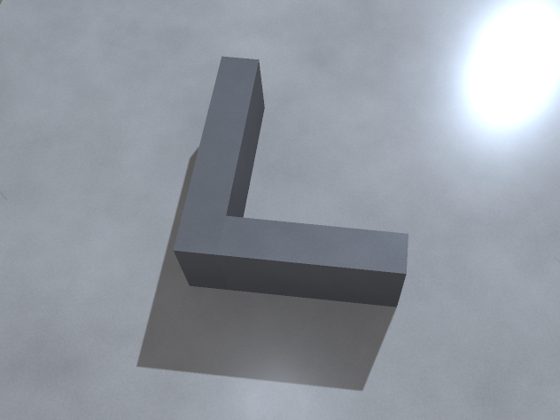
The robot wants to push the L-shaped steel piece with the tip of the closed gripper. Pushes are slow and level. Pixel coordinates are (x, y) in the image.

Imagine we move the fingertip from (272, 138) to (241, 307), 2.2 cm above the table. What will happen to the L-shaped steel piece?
It slides along with almost no turn.

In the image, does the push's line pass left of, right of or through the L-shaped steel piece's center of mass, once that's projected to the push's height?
Through it

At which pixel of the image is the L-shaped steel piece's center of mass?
(260, 206)

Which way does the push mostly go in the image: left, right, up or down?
down
